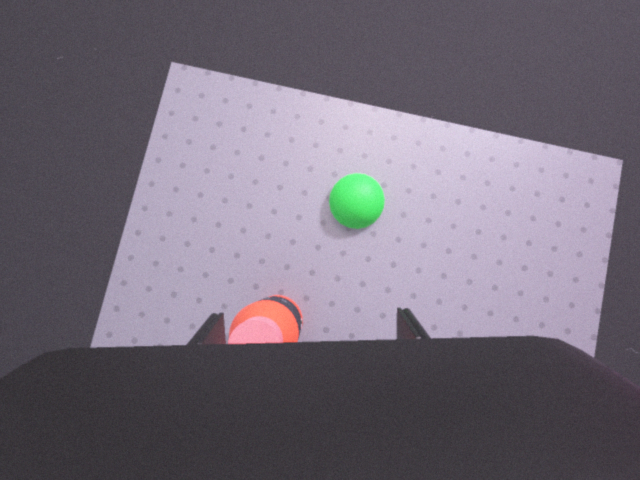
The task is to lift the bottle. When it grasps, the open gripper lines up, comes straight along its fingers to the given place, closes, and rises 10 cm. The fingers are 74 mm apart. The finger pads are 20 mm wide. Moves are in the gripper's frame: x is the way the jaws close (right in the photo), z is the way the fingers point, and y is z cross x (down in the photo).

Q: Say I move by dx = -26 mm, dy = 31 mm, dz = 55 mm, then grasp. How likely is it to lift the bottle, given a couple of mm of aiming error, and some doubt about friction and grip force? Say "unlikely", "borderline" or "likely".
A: likely

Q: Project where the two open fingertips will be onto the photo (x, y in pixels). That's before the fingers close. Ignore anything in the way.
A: [208, 344] and [331, 341]

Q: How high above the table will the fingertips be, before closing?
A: 79 mm

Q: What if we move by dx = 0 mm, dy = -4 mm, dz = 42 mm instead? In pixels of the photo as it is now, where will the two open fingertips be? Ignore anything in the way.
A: [244, 294] and [379, 290]

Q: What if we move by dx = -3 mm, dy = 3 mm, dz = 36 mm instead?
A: [237, 310] and [375, 306]

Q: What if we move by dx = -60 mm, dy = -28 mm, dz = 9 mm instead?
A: [90, 269] and [256, 265]

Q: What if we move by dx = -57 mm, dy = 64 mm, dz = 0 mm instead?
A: [111, 466] and [272, 462]

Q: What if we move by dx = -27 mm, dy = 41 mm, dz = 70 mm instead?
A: [216, 348] and [330, 345]

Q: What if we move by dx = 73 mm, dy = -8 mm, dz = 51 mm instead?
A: [374, 278] and [503, 275]

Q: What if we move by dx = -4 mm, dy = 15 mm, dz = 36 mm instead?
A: [236, 331] and [373, 327]

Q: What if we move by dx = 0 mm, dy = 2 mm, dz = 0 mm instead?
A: [225, 338] and [396, 334]
